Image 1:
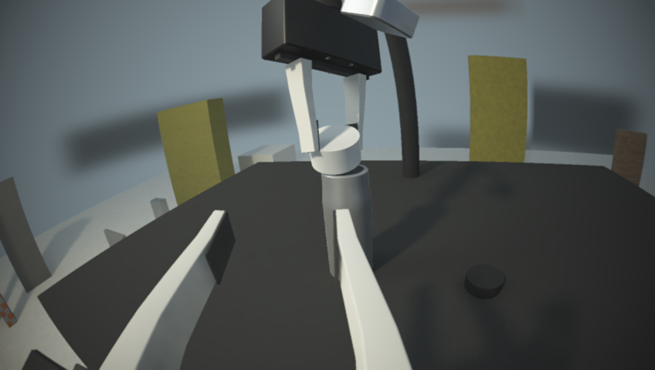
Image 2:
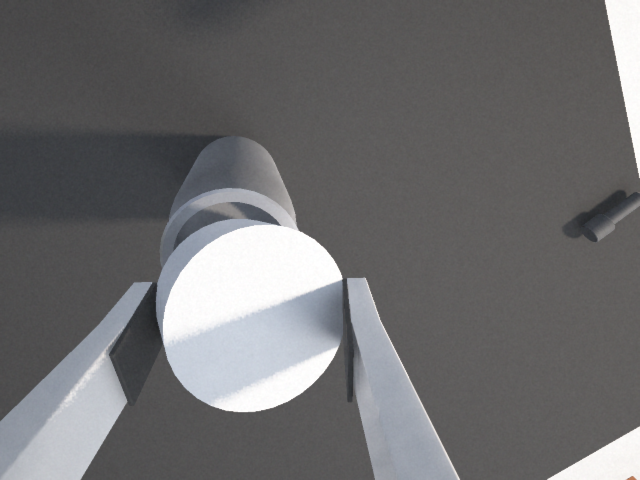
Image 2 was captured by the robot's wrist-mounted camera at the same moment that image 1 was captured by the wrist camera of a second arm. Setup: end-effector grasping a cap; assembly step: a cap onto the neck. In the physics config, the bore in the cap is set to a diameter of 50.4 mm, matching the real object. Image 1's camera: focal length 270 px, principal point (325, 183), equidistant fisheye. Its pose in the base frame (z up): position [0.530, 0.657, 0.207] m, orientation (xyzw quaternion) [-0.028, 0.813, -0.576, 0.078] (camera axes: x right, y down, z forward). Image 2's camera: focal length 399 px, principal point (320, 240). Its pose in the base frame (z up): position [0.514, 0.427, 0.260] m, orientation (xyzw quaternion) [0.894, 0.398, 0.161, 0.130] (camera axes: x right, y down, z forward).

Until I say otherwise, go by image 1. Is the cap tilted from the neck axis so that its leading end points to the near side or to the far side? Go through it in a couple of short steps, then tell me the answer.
If it were straight, the cap would be seen about 76° from end-on
It's seen about 56° from end-on
Its tail end leans 76 - 56 = 20° to the near side, so its leading end points to the far side
Final answer: Far side

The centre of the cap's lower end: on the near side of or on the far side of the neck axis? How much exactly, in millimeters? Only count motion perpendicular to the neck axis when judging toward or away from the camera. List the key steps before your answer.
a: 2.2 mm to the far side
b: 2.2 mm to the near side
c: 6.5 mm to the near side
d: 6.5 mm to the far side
Image 1: leading end at (336, 159), neck at (344, 169)
Image 2: leading end at (238, 296), neck at (233, 257)
Let g be the gap along the axis, d the offset away from image 1's camera, and s the offset to the right in image 1
s ≈ -7.8 mm
In image 1 it looks 11.7 mm out along the axis: 0.96 g + 0.28 d = 11.7
In image 2 it looks 2.2 mm across the axis (right is positive): -0.61 d - 0.79 s = 2.2
Solving: g = 10.3 mm, d = 6.5 mm
Final answer: d
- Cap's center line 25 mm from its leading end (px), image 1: (333, 139)
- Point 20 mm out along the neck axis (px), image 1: (343, 151)
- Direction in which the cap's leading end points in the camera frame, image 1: [0.14, 0.76, 0.63]
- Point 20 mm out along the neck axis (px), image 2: (232, 283)
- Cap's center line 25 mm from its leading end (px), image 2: (261, 317)
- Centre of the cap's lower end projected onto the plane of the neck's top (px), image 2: (238, 282)
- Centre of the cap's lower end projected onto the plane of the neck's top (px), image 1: (337, 168)
